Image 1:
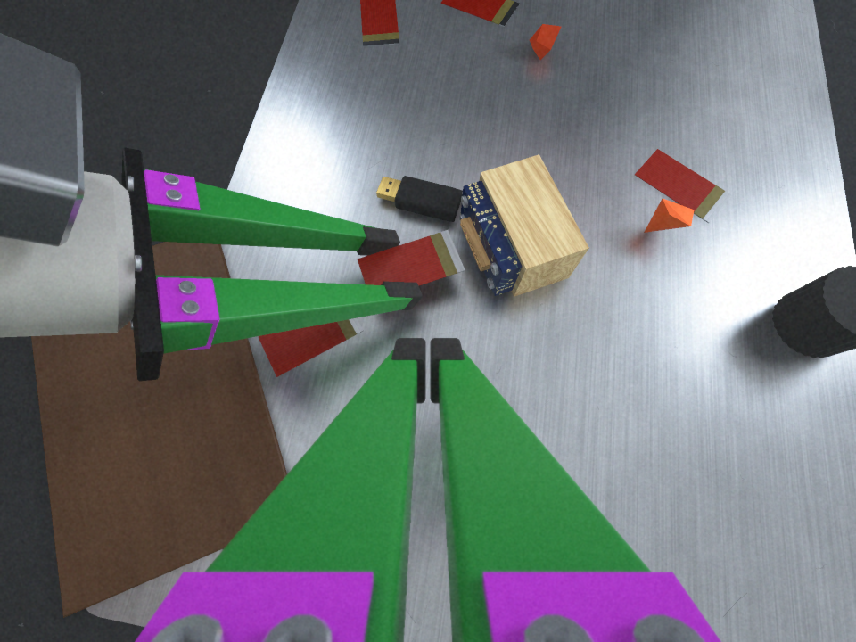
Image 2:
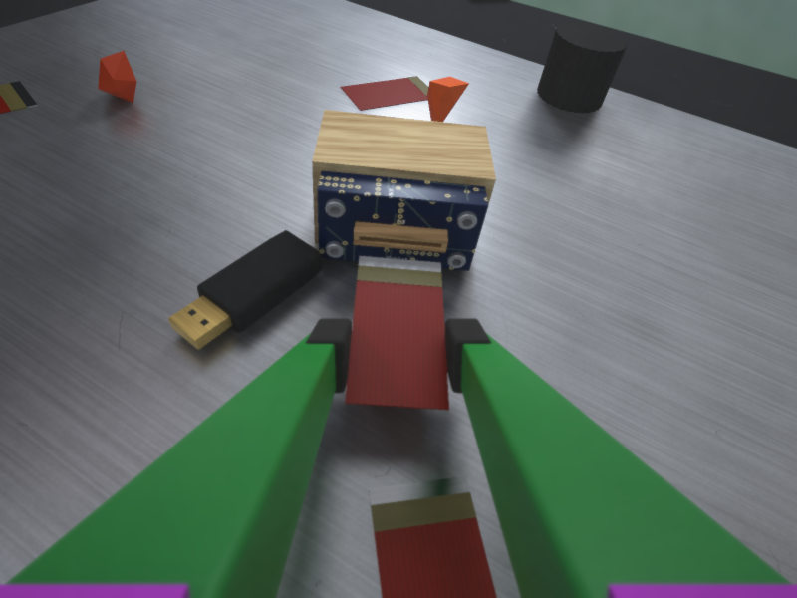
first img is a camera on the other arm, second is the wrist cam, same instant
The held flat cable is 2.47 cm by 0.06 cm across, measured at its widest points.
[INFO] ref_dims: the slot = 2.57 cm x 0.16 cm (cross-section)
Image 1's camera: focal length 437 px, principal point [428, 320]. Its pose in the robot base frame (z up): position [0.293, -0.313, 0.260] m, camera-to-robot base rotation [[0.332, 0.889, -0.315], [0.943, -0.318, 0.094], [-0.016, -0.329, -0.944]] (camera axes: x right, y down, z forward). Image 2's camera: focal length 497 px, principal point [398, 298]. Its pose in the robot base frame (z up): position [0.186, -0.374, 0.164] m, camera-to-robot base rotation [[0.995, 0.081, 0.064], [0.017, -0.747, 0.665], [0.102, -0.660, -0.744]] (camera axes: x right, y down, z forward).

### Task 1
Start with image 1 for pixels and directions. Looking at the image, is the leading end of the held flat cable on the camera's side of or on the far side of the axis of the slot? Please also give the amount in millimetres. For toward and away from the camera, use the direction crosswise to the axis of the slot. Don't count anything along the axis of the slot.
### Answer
0.0 mm

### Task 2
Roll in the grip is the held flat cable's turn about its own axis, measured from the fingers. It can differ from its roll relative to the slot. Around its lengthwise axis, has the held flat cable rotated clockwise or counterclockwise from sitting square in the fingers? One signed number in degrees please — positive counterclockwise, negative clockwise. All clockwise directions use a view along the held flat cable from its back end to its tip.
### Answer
-6

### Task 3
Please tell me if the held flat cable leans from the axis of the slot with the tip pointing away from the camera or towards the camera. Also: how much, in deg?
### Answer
0°

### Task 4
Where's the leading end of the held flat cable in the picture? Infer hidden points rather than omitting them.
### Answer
[456, 249]

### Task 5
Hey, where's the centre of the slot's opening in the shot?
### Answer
[470, 245]

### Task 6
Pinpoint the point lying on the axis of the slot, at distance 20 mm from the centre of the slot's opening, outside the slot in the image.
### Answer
[433, 257]

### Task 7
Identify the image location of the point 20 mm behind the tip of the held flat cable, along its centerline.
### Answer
[419, 261]

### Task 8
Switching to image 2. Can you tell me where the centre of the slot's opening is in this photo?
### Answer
[400, 242]

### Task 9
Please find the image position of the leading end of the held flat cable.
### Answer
[400, 260]

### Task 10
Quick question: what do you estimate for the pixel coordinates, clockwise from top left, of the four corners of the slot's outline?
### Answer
[359, 237], [441, 244], [440, 248], [359, 241]

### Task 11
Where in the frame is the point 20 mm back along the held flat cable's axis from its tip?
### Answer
[399, 310]

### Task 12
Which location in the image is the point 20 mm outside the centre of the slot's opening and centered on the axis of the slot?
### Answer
[399, 289]

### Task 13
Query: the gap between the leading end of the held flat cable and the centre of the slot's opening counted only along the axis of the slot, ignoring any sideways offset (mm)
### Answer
7.8

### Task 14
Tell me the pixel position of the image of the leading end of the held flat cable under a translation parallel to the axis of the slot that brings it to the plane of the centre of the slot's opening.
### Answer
[400, 242]

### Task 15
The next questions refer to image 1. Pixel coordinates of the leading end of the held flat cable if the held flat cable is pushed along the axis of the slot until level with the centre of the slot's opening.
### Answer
[470, 245]

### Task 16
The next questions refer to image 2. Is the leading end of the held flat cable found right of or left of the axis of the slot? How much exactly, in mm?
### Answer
0.0 mm
